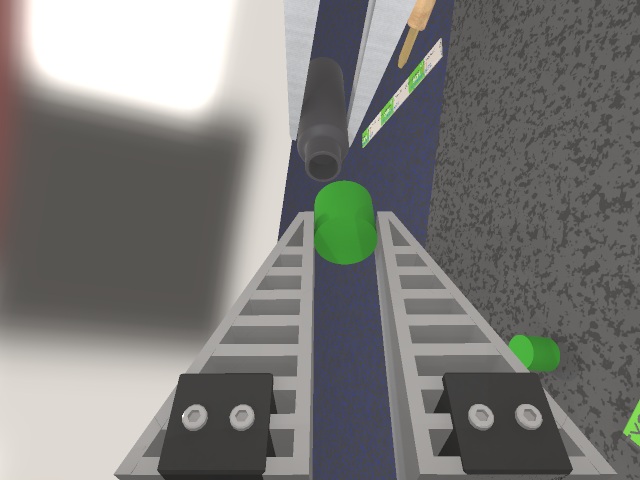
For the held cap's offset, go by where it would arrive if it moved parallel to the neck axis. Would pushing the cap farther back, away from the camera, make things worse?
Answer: No

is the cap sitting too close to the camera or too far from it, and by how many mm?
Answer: too close to the camera, 3.4 mm

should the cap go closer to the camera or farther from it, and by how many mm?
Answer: farther from the camera, 3.4 mm

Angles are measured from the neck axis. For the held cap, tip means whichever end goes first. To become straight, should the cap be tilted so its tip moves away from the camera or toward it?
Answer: It should be tilted so its tip moves toward the camera.

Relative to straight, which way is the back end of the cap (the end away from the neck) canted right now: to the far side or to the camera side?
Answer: Camera side

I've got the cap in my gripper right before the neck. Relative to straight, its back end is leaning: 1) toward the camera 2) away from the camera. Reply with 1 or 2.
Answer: 1

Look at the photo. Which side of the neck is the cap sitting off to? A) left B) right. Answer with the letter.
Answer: B
